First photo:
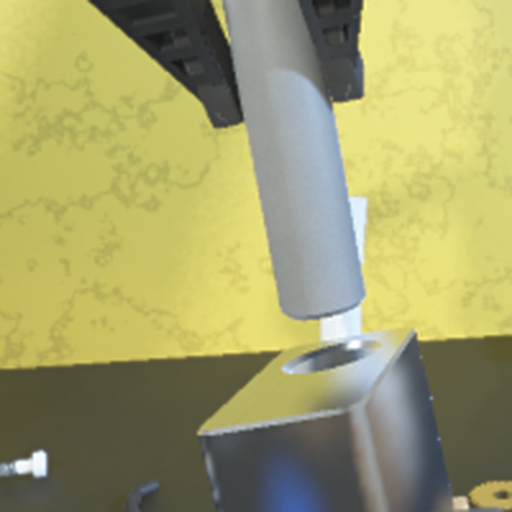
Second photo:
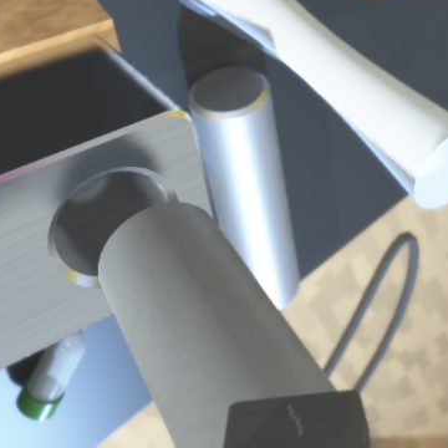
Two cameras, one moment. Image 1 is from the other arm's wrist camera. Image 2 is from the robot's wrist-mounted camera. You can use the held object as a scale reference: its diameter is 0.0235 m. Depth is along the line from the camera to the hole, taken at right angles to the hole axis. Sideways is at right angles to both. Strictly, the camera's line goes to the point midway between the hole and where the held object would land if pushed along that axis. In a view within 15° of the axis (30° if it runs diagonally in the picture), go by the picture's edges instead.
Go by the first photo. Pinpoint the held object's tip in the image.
(324, 308)
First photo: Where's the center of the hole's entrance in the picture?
(332, 356)
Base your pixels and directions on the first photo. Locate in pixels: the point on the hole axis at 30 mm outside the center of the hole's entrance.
(307, 248)
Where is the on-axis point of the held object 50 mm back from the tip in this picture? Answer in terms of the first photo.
(292, 128)
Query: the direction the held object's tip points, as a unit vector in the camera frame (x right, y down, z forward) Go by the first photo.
[0.15, 0.98, 0.16]
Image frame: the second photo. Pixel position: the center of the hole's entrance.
(117, 228)
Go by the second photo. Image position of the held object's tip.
(157, 250)
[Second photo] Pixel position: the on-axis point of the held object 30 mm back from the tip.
(220, 357)
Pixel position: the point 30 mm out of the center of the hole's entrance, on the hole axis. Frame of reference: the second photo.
(175, 313)
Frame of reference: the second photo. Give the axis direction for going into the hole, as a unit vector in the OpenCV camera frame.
[-0.55, -0.34, 0.77]
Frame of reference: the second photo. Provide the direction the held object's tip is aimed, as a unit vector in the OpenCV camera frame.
[-0.50, -0.41, 0.76]
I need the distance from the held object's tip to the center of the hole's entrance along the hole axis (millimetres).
12.4 mm
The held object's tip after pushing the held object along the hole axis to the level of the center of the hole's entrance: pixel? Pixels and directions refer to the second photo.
(134, 219)
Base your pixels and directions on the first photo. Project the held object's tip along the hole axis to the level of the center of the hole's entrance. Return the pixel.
(334, 352)
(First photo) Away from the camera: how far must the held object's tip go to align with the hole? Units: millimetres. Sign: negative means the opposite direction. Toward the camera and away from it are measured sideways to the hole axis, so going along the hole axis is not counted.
-3.7
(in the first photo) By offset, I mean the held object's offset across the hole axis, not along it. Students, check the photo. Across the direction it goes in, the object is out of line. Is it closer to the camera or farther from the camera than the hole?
Farther
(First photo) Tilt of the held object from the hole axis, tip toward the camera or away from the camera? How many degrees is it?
Away, 4.2°
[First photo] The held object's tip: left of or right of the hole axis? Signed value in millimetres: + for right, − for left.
0.9
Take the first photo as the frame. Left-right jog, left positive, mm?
0.9 mm
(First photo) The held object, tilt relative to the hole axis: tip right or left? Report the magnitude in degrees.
Left, 2.4°
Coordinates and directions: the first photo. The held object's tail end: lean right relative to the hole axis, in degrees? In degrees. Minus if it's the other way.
2.4
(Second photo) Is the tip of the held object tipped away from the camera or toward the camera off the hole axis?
Toward
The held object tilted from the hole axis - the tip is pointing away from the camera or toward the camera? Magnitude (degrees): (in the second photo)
Toward, 2.6°
